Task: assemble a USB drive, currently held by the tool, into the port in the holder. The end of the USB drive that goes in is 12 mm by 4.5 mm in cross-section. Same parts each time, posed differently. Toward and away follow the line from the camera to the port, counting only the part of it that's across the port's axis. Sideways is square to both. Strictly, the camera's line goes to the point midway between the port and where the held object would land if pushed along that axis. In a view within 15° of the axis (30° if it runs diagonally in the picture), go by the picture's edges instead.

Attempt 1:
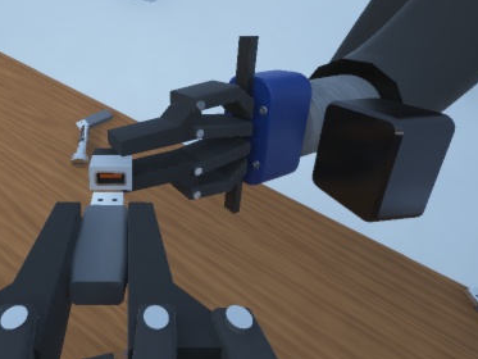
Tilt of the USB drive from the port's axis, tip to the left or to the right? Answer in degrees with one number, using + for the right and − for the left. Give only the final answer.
0.0
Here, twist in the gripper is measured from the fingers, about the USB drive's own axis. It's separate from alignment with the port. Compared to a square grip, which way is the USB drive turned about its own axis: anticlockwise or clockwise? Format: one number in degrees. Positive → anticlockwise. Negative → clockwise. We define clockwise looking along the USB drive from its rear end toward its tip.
0.0
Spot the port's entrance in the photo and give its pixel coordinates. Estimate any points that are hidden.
[110, 178]
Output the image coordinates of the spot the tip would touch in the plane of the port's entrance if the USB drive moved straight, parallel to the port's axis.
[110, 178]

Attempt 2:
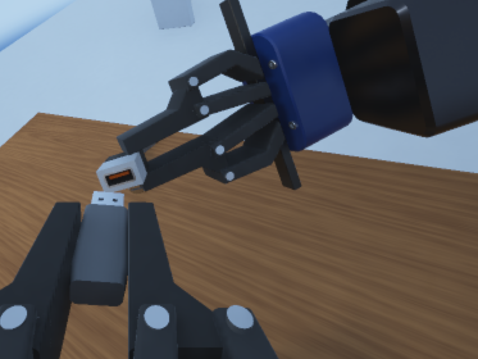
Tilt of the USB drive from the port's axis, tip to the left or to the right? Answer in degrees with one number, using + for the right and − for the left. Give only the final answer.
-12.1
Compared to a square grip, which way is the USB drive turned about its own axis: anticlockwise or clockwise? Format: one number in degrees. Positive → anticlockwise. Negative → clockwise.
-4.9
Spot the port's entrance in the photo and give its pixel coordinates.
[119, 177]
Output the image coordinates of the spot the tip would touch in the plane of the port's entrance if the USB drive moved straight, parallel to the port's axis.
[117, 180]

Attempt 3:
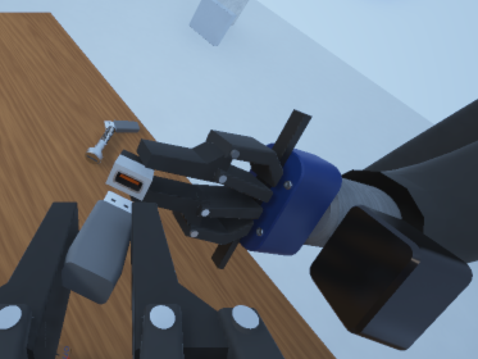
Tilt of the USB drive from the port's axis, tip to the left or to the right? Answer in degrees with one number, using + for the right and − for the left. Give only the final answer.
0.2
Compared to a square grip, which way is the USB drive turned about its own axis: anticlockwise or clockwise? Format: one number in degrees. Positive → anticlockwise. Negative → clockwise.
-23.0
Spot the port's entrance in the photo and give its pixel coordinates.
[128, 181]
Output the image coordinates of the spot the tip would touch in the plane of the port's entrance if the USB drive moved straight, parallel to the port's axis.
[128, 181]

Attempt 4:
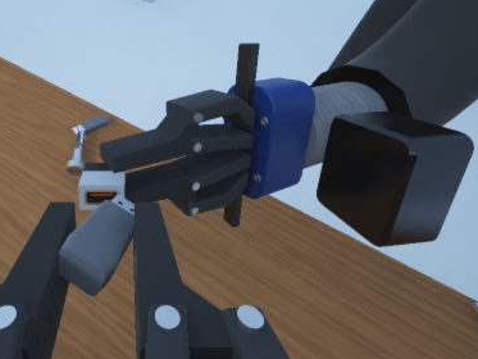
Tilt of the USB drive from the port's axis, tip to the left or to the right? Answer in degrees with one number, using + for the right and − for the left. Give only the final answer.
16.7
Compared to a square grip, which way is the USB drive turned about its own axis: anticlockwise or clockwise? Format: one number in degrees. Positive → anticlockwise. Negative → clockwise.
-26.8
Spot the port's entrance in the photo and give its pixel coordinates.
[101, 197]
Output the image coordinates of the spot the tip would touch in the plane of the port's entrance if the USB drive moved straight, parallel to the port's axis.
[127, 197]

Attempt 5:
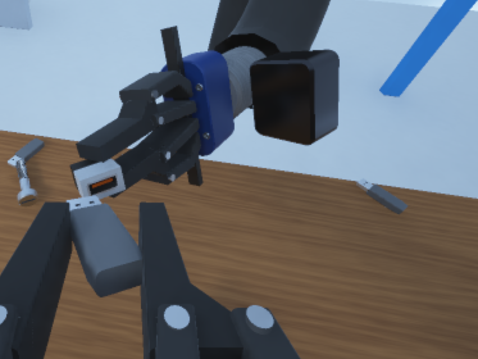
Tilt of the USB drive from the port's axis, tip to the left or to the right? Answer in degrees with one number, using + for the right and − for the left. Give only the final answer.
0.0
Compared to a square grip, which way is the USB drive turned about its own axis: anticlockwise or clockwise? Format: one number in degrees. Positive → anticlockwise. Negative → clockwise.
1.2
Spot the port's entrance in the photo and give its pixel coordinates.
[103, 185]
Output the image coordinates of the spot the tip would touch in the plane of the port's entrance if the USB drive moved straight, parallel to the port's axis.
[76, 192]

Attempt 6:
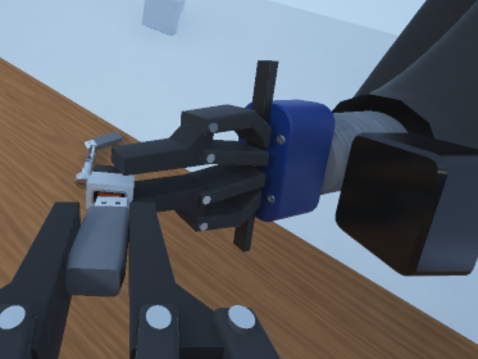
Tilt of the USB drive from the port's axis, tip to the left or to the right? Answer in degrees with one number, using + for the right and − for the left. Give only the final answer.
0.0
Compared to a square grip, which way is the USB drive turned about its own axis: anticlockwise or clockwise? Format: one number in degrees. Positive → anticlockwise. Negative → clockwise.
-0.3
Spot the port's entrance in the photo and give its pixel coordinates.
[109, 198]
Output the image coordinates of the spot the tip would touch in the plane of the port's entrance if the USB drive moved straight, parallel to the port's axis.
[113, 198]

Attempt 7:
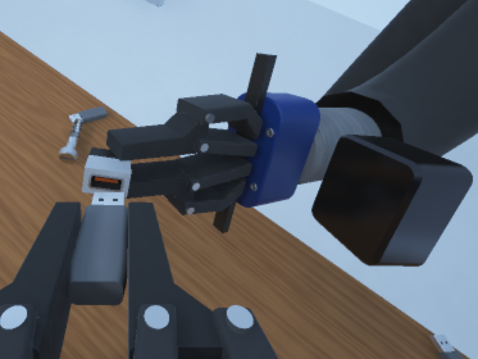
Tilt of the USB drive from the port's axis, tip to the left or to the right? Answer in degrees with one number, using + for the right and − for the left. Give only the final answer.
0.7
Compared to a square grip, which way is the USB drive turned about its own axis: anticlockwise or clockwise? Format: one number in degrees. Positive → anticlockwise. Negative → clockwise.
0.0
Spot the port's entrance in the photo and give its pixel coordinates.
[106, 183]
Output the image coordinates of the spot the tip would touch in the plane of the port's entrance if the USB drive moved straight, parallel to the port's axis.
[110, 189]

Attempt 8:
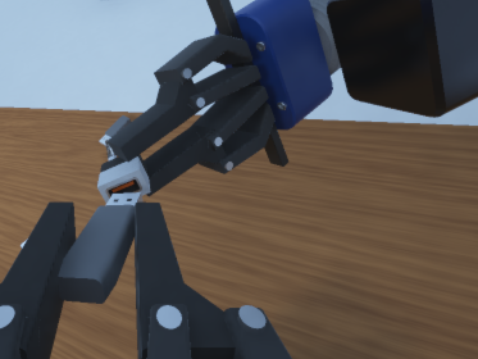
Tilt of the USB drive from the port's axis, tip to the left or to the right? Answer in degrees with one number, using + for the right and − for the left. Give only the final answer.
15.8
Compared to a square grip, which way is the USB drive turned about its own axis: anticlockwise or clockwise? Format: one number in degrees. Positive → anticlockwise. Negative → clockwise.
12.5
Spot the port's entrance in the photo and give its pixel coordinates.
[124, 189]
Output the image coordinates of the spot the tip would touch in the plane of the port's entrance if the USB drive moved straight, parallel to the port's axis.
[127, 190]
